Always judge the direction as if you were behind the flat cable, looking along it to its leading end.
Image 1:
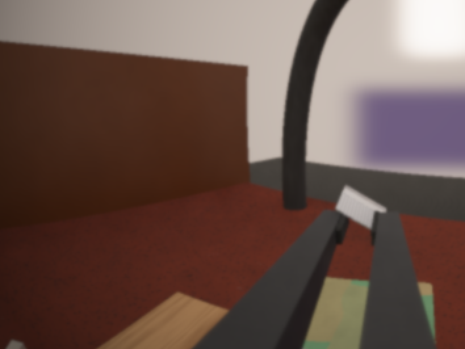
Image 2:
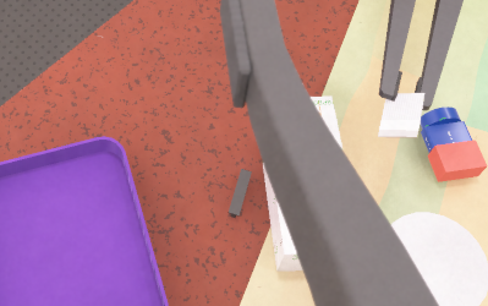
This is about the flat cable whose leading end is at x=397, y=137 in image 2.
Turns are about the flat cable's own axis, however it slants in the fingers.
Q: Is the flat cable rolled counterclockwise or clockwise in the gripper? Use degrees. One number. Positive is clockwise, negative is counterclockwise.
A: 32

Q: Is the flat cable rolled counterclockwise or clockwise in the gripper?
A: clockwise
